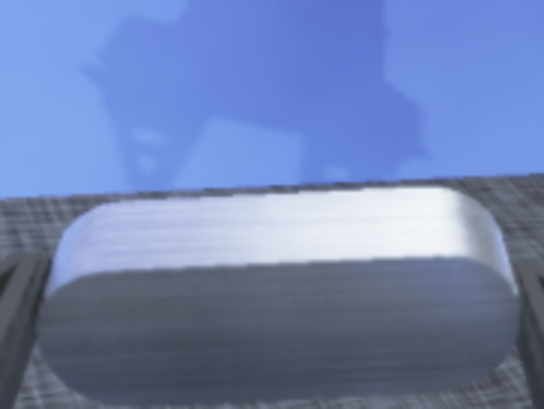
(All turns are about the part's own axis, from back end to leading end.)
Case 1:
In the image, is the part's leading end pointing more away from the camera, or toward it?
Away
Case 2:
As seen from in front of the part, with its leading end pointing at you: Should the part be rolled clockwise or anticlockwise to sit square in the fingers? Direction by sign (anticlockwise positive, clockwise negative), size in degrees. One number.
5
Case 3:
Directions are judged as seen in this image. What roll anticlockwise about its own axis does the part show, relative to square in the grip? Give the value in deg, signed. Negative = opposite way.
5
